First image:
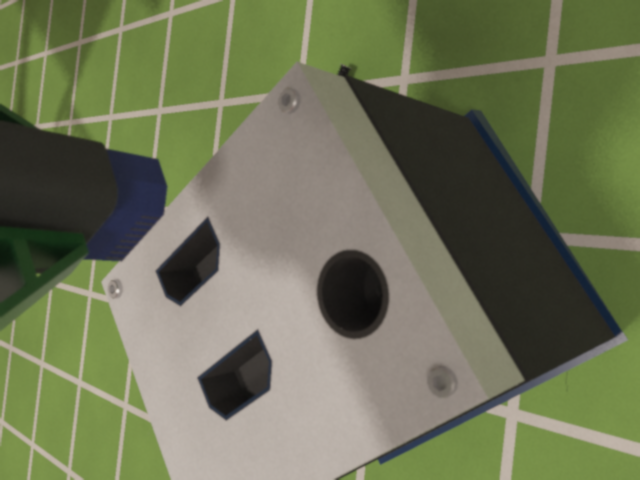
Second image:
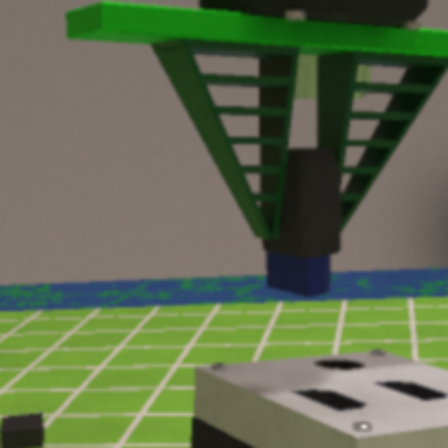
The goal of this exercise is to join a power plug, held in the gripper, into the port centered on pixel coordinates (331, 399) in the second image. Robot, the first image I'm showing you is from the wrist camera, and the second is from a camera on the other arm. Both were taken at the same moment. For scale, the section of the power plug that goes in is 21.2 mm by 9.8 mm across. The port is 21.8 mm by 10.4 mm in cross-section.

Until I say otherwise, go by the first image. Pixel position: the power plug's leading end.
(136, 216)
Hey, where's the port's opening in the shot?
(189, 266)
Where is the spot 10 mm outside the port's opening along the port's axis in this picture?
(153, 268)
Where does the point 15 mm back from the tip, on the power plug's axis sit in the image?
(53, 207)
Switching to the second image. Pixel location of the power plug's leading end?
(300, 290)
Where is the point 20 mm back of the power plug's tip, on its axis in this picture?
(300, 215)
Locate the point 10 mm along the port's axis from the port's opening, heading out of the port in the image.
(334, 362)
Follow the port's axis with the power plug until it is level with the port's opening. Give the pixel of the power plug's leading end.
(294, 382)
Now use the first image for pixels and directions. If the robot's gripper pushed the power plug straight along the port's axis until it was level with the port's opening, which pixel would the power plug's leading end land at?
(244, 220)
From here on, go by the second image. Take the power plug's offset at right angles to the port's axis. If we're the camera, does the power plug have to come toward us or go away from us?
toward us
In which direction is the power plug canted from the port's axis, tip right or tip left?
right
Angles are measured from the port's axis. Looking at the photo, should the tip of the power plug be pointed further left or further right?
It should be pointed further left.
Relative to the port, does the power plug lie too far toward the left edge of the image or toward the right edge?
It lies too far toward the left edge.
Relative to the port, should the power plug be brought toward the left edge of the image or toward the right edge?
It should be brought toward the right edge.
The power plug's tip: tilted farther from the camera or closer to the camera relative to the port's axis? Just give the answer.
farther
